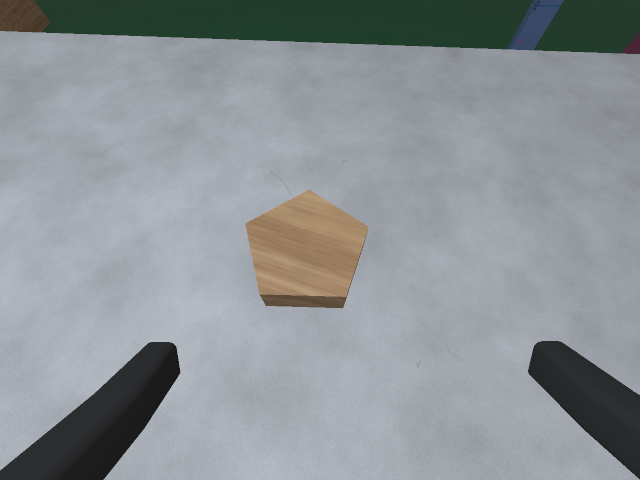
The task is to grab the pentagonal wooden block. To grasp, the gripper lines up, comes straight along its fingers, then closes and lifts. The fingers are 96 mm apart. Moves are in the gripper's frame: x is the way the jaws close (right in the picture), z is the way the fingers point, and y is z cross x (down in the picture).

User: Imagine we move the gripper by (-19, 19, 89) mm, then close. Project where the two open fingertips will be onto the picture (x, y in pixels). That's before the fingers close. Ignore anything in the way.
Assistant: (219, 284) and (385, 284)

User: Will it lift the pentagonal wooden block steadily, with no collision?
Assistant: Yes
